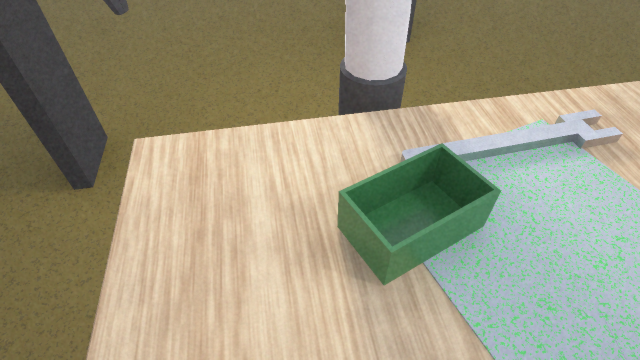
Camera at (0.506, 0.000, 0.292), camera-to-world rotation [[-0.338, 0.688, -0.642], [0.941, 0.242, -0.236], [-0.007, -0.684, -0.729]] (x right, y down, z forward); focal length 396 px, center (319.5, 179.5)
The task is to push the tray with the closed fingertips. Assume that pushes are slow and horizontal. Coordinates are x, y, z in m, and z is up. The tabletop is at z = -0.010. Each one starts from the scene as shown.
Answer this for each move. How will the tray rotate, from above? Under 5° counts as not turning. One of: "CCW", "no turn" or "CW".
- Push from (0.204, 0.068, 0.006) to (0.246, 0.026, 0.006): no turn
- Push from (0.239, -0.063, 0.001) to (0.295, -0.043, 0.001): CCW
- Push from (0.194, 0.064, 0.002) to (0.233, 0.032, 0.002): no turn
